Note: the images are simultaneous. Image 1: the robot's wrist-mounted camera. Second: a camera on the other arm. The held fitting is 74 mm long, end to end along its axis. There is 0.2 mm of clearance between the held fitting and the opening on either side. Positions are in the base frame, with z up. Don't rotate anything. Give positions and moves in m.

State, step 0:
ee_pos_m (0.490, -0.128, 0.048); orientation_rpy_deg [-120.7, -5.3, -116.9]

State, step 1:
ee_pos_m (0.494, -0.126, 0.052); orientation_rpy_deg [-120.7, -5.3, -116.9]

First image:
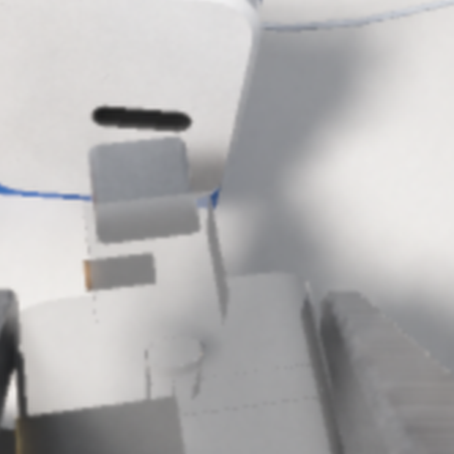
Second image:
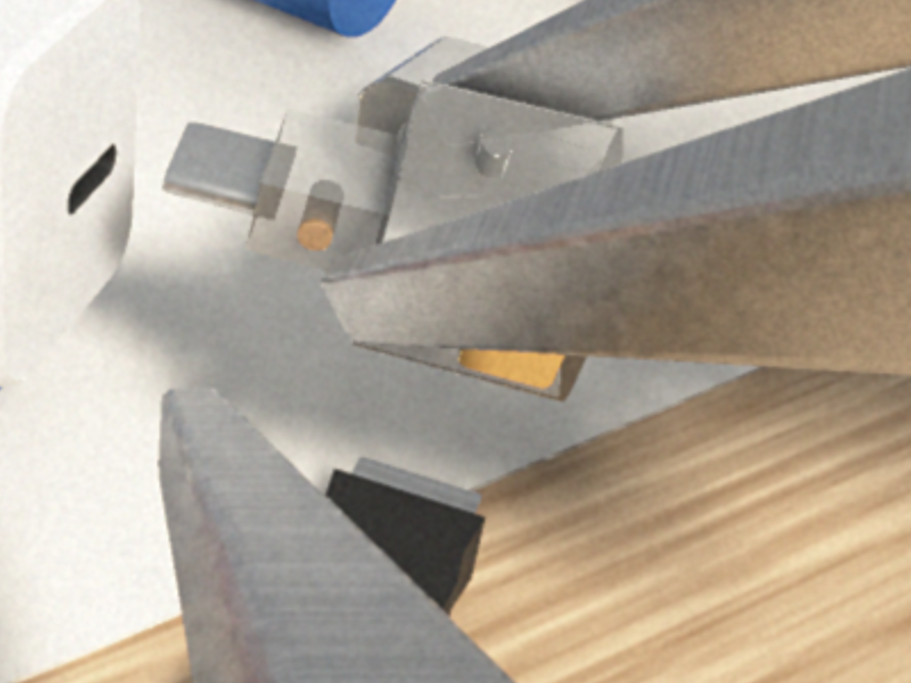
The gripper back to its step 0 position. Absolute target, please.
(0.490, -0.128, 0.048)
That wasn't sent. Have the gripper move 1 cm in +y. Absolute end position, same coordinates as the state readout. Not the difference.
(0.494, -0.116, 0.052)
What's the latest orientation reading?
[-120.7, -5.3, -116.9]
